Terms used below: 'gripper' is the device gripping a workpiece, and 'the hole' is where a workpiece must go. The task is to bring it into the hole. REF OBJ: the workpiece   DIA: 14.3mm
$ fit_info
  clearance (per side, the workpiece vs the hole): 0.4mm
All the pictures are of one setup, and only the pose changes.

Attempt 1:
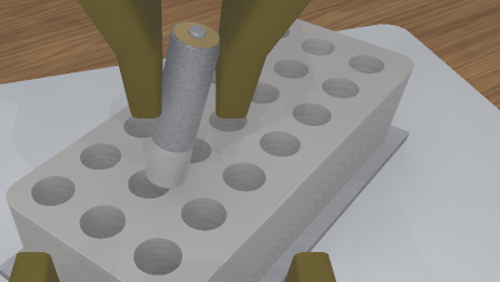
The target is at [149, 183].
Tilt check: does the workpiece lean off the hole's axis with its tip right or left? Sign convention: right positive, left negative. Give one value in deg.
-10
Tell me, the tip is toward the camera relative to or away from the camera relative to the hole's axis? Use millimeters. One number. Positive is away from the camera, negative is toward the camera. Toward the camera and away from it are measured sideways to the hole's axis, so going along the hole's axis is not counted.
2.8
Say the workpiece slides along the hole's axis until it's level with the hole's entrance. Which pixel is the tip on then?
[165, 177]
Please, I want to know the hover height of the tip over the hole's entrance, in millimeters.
1.3 mm

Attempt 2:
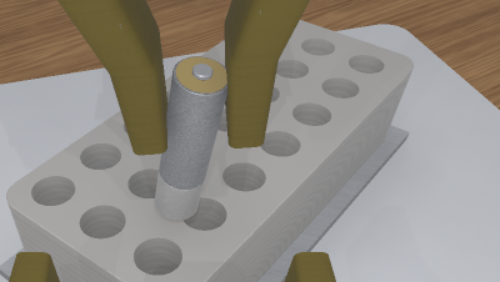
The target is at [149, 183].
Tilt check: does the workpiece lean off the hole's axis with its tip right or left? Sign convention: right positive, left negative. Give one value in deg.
-7
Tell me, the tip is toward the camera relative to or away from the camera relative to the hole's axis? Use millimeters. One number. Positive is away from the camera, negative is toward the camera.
-13.1
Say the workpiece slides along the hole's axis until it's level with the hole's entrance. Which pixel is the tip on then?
[176, 209]
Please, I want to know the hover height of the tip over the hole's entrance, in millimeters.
2.8 mm

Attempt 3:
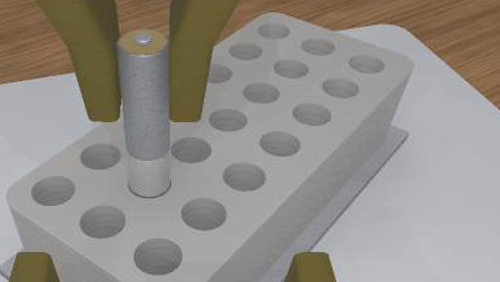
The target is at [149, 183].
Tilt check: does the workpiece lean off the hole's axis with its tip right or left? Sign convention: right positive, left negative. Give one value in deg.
0
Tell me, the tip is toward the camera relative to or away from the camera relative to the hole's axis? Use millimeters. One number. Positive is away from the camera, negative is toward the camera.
0.0
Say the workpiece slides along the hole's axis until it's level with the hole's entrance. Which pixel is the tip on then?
[149, 183]
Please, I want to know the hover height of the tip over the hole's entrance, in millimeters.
0.1 mm

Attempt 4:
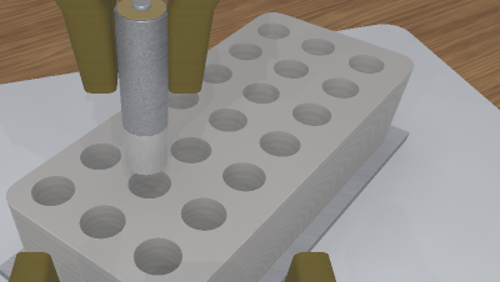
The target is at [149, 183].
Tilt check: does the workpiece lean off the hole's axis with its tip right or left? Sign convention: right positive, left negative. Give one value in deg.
-1
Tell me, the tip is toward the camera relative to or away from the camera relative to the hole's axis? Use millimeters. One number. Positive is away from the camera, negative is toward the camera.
1.4
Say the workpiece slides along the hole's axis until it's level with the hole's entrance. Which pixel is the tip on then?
[147, 180]
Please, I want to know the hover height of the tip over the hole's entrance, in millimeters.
8.4 mm

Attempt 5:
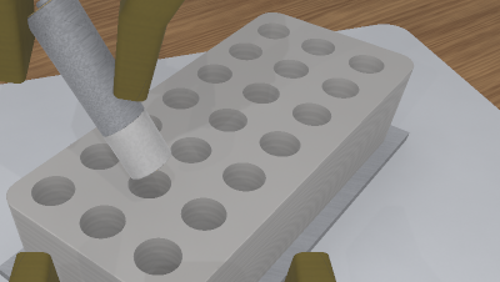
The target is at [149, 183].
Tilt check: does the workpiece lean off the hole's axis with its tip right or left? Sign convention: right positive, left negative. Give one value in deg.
30
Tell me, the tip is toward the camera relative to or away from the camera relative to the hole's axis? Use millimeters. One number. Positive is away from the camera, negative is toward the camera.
-14.3
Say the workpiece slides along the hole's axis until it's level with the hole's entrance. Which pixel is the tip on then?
[153, 212]
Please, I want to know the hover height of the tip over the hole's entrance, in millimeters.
19.8 mm

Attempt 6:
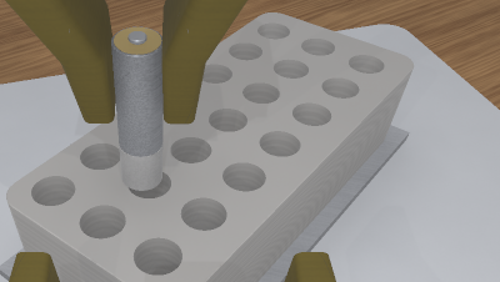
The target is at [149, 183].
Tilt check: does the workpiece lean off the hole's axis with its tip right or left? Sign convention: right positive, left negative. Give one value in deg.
-1
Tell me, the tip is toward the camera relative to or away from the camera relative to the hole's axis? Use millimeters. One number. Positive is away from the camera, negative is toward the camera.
3.1
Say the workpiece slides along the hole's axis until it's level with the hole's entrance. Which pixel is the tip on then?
[142, 177]
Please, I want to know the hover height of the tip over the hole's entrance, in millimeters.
0.5 mm

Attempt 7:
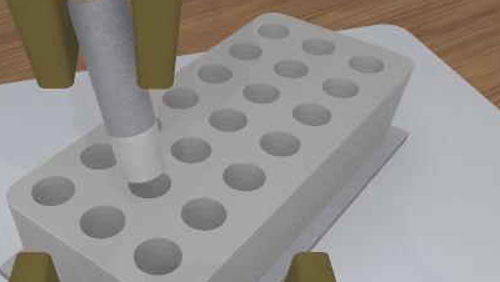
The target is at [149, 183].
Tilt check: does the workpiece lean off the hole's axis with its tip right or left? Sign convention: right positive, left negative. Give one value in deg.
11
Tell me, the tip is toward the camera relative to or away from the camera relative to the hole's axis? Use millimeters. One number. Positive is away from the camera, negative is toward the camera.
-13.5
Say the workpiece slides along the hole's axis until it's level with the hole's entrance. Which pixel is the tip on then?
[146, 211]
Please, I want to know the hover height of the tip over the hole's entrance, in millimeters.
17.5 mm

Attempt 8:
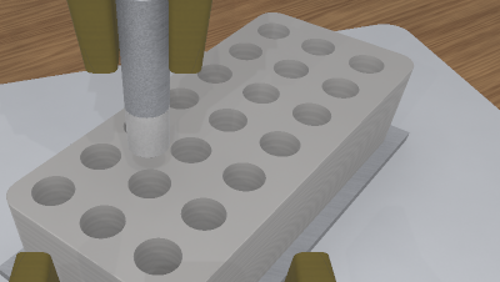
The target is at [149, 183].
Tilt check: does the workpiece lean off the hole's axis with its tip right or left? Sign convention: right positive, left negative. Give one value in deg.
0
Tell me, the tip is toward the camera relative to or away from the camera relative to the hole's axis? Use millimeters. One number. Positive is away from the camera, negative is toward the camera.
7.0
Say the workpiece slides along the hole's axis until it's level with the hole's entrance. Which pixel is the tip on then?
[149, 170]
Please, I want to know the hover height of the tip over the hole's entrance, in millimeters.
10.9 mm
